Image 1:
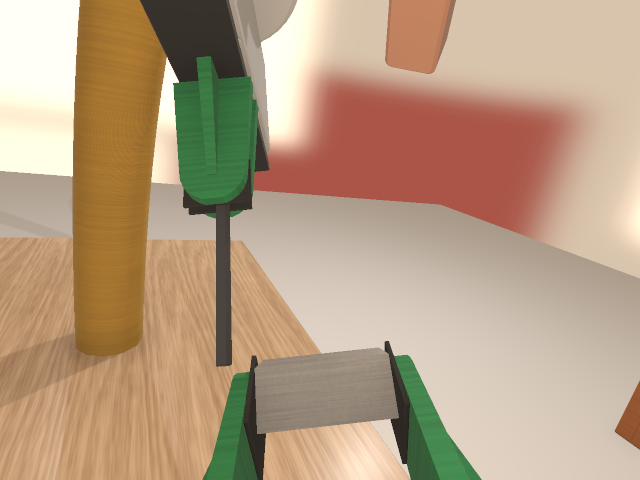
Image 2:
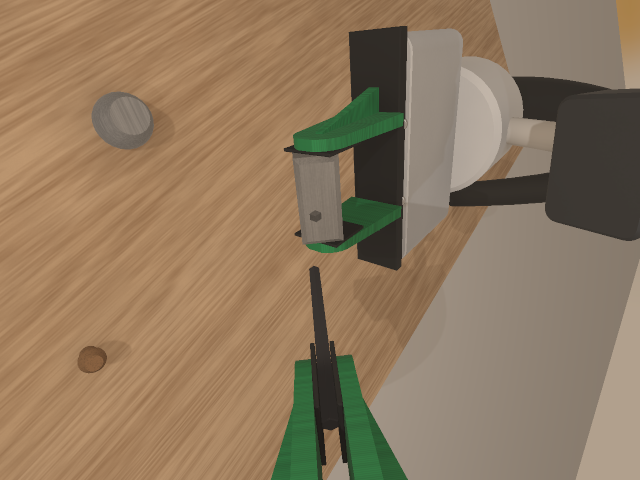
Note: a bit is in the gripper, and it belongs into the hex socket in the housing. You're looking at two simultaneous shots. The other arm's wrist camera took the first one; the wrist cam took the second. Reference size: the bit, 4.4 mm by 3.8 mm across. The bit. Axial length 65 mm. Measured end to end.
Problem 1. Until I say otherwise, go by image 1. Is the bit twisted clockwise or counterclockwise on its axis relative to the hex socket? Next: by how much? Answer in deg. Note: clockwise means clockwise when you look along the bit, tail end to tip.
0°

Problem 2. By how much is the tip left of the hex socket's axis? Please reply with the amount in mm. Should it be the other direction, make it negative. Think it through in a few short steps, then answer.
Tip at (224, 366), hex socket at (304, 357)
Gap along the axis ≈ 0.2 mm
Pushed straight in, it lands at (224, 366)
Its miss has a component of 81.1 px left
Scale that way ≈ 3.78 px/mm
Offset = 81.1 / 3.78 = 21.5 mm
Final answer: 21.5

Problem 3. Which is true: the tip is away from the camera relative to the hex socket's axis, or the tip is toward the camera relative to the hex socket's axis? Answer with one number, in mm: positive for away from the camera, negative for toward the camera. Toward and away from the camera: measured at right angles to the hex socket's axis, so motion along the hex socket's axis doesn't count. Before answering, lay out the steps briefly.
Image 1: tip at (224, 366), hex socket at (304, 357)
Image 2: tip at (314, 270), hex socket at (315, 216)
Let g be the gap along the axis, d the offset away from image 1's camera, and s the offset to the right in image 1
s ≈ -21.5 mm
In image 1 it looks 0.0 mm out along the axis: 1.0 g - 0.06 d - 0.01 s = 0.0
In image 2 it looks -3.9 mm across the axis (right is positive): -1.0 d - 0.08 s = -3.9
Solving: g = 0.1 mm, d = 5.6 mm
Final answer: 5.6

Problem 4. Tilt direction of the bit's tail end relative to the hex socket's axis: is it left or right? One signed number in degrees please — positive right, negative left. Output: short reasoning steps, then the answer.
Tip at (224, 366)
30 mm back along its center line: (223, 261)
If it were straight, that would be at (222, 260)
The difference has a component of 0.2 px right
At about 3.43 px/mm, that's 0.2 / 3.43 = 0.1 mm
Its tail end leans asin(0.1 / 30) = 0° that way
Final answer: 0

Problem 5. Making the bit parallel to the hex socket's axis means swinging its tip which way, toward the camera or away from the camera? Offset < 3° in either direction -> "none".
none
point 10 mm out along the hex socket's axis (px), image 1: (301, 319)
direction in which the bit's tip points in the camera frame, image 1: [0.10, 0.93, -0.36]
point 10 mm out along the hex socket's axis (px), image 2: (317, 228)
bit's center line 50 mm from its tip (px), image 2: (325, 372)
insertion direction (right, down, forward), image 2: [-0.08, -0.46, 0.88]
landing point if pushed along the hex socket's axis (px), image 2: (314, 269)
